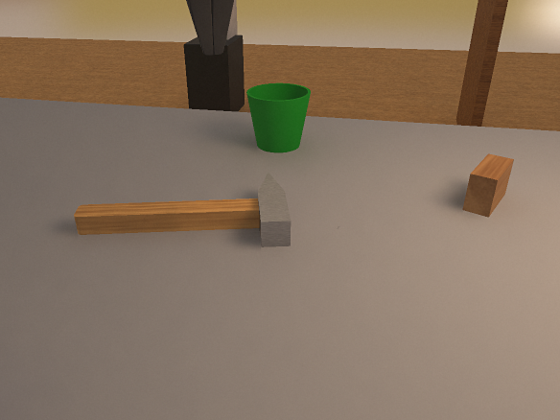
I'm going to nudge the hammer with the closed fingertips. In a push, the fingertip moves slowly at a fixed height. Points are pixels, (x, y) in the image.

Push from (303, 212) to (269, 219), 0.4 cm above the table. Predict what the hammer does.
It slides along with almost no turn.
